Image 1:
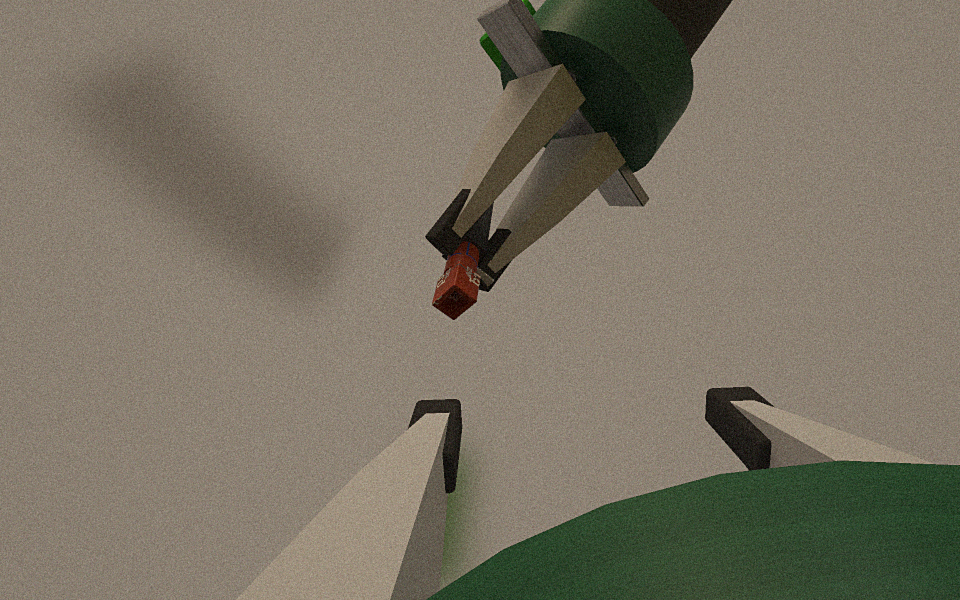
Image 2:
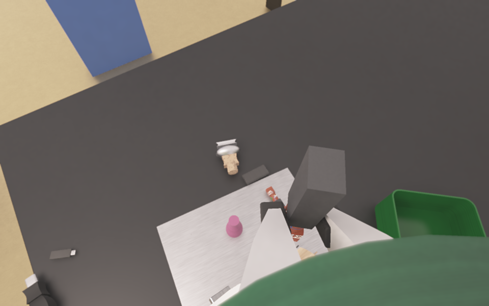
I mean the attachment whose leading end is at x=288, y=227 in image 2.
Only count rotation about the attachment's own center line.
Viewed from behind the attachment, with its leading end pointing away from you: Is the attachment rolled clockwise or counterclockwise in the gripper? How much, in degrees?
11 degrees clockwise
